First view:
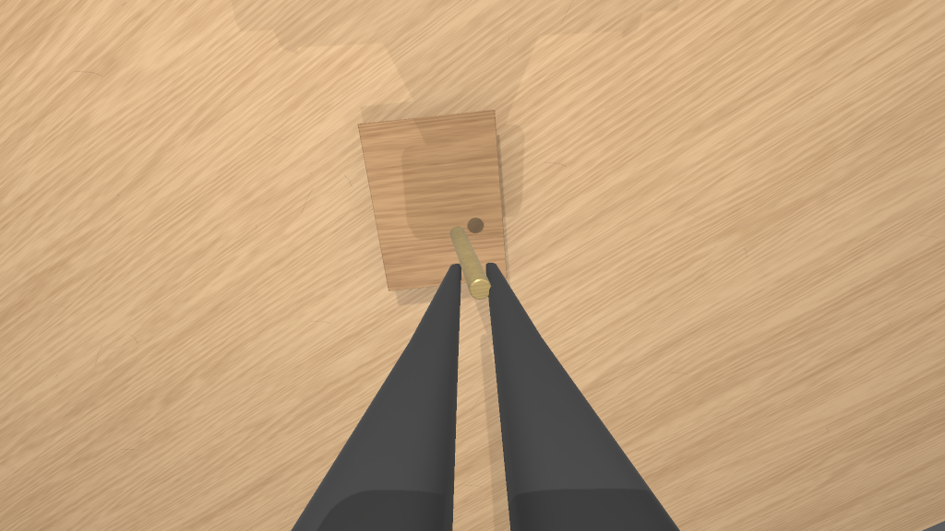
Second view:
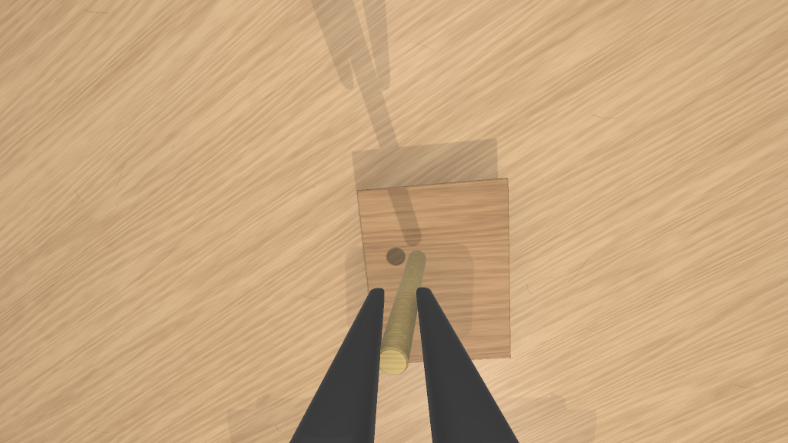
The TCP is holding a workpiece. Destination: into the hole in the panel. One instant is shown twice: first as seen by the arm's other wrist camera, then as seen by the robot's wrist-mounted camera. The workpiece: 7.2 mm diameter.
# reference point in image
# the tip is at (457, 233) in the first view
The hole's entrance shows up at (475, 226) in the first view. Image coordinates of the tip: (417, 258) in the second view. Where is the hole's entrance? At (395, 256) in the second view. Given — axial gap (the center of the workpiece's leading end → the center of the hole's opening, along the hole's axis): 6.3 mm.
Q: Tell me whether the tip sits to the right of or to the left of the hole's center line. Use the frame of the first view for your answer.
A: left

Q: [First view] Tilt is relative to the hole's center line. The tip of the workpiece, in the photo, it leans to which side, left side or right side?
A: left

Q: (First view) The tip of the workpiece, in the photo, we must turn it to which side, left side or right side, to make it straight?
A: right

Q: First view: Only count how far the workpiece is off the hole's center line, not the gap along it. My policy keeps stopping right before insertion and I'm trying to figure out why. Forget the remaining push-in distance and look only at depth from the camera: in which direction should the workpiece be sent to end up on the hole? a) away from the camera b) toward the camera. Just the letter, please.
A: b
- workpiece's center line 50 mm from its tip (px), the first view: (473, 271)
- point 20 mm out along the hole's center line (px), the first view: (478, 238)
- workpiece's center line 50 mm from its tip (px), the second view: (401, 323)
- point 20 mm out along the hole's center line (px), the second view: (393, 274)
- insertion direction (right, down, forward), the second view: [0.05, -0.24, 0.97]
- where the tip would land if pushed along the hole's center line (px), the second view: (416, 253)
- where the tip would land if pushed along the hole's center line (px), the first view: (457, 229)
